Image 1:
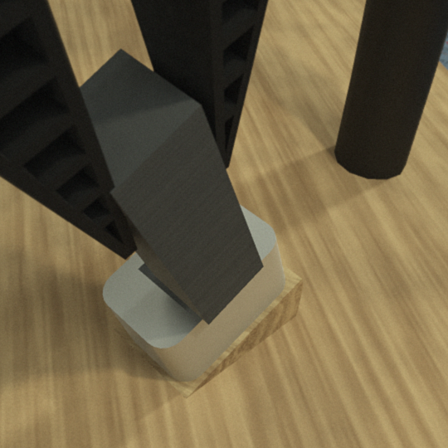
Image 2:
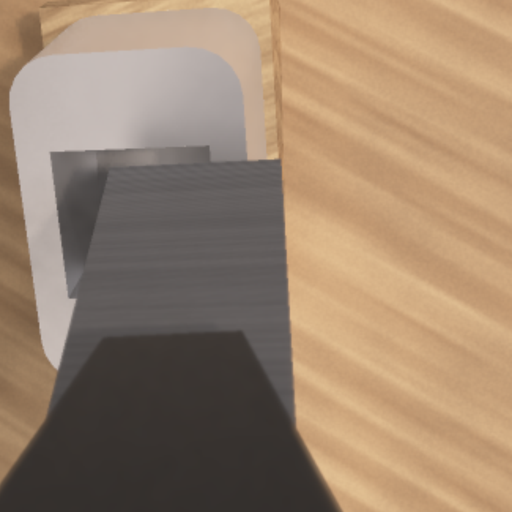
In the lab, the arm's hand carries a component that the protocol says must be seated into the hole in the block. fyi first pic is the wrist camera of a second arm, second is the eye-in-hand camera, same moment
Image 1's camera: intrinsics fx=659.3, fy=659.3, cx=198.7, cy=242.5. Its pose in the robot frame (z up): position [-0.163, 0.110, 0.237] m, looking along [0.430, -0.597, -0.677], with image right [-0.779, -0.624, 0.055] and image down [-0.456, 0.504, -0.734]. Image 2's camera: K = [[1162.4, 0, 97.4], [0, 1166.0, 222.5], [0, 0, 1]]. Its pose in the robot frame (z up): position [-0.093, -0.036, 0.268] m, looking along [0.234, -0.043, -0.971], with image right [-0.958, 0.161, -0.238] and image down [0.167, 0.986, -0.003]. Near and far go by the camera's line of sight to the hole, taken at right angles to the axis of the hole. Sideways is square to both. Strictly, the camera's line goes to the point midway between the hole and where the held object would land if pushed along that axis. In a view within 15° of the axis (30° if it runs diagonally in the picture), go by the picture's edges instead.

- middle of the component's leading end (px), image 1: (208, 271)
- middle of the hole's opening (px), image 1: (189, 263)
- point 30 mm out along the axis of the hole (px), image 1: (170, 223)
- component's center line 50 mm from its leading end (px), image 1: (174, 214)
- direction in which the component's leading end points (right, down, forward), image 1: [0.23, 0.40, 0.89]
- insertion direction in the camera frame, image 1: [0.21, 0.53, 0.82]
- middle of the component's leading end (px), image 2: (200, 238)
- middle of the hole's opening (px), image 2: (136, 225)
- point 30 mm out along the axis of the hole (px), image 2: (103, 289)
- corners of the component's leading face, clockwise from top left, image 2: (110, 167), (281, 158), (286, 307), (126, 312)
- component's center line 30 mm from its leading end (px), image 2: (193, 326)
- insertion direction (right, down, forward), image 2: [0.21, -0.36, 0.91]
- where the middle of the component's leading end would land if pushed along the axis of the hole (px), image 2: (206, 221)
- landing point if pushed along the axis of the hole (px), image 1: (212, 281)
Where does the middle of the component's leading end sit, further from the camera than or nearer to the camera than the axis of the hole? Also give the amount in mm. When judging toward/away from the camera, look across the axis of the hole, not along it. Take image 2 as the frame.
nearer, 6.4 mm
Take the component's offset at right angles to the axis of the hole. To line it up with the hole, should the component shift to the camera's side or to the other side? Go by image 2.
the other side
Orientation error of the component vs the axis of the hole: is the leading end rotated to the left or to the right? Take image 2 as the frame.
left
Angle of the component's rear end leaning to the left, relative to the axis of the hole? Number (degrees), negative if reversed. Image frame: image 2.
-7
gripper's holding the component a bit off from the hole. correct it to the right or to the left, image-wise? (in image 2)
to the left
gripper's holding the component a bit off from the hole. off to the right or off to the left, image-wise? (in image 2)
to the right
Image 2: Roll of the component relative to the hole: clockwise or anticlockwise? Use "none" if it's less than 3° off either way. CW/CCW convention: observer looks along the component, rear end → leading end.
none
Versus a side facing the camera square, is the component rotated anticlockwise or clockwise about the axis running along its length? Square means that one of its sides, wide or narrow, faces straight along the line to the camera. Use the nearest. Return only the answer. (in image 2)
anticlockwise
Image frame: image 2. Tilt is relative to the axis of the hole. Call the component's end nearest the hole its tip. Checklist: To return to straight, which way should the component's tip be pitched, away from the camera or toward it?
The tip should be pitched 3° away from the camera.
